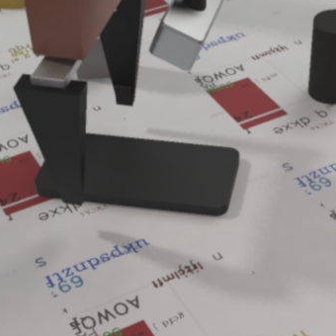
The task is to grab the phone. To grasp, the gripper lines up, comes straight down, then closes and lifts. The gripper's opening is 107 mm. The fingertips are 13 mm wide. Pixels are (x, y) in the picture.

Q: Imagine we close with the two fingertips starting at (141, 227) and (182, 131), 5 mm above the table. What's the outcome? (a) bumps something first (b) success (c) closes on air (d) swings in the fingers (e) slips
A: b
